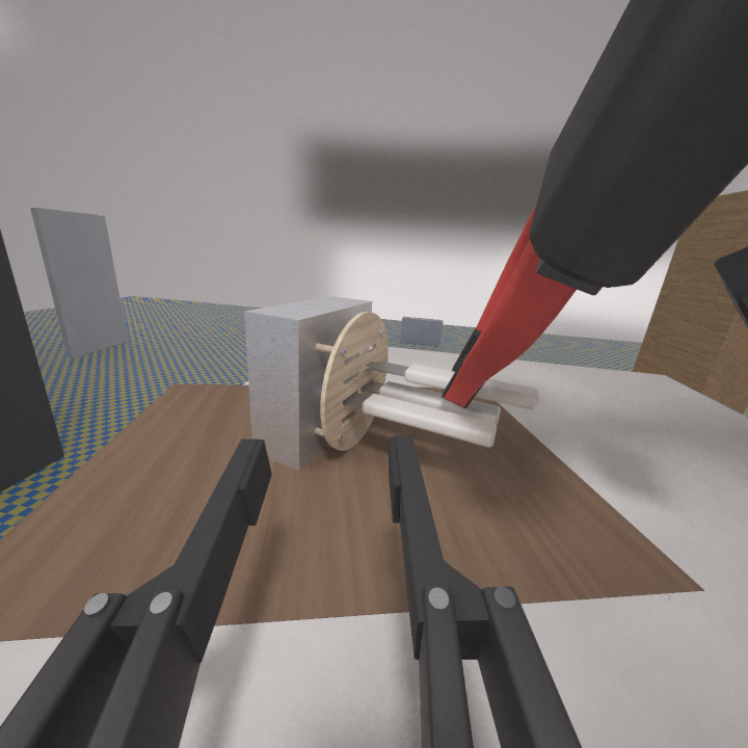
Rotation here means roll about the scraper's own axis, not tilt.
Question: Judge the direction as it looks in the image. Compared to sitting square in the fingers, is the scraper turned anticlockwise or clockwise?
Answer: Clockwise

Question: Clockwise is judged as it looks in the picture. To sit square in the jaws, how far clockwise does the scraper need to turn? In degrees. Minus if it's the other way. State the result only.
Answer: -24
